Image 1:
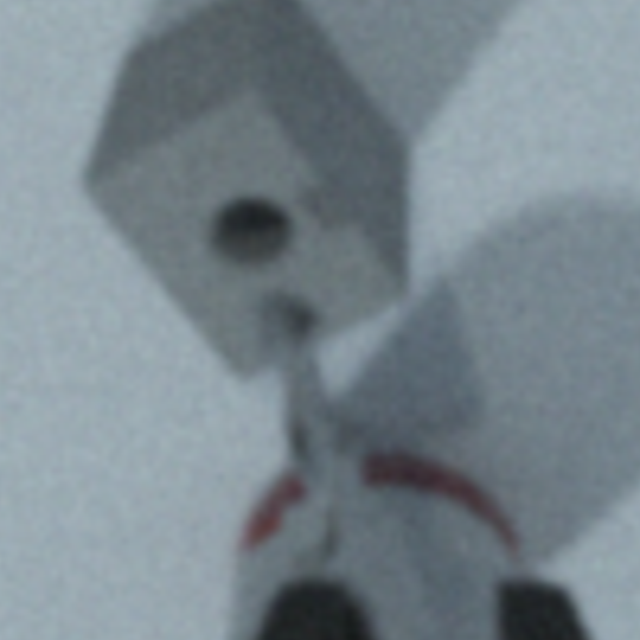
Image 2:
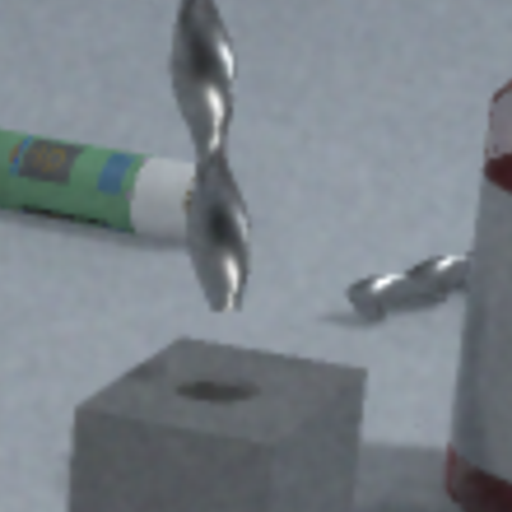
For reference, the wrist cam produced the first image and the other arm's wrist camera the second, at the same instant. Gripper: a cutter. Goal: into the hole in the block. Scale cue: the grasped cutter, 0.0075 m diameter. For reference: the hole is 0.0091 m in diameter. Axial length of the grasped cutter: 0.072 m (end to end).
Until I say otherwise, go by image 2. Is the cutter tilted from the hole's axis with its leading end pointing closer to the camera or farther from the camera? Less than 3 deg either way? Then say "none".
closer
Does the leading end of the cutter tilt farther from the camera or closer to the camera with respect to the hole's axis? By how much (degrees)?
12 deg closer
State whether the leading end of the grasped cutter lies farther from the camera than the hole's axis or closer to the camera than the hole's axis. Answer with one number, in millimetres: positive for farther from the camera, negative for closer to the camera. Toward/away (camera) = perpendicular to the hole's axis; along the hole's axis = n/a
+5.3
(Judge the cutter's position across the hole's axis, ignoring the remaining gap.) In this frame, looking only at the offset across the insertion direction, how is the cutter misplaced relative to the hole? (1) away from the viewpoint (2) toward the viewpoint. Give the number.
1
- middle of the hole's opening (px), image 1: (252, 235)
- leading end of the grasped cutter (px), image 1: (281, 305)
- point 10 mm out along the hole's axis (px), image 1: (244, 288)
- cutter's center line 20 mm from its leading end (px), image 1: (320, 420)
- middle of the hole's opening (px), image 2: (213, 387)
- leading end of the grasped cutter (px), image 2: (225, 309)
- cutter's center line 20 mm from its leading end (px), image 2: (209, 135)
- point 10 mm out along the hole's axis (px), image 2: (220, 303)
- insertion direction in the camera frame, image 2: [-0.03, 0.91, 0.42]
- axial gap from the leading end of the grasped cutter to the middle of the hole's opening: 7.9 mm
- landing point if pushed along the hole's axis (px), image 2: (219, 374)
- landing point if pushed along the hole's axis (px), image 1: (286, 263)
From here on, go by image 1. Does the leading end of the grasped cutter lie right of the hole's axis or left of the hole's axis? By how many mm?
4.3 mm right
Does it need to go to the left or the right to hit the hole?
left
